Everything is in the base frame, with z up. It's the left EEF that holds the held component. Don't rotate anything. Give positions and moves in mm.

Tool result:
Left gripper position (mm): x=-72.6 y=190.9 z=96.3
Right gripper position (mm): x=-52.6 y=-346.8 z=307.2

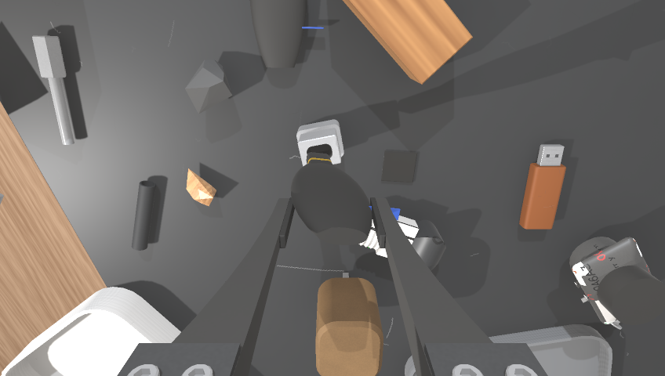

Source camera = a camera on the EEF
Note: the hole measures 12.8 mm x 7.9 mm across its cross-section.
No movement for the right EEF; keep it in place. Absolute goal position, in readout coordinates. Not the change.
x=-52.6 y=-346.8 z=307.2
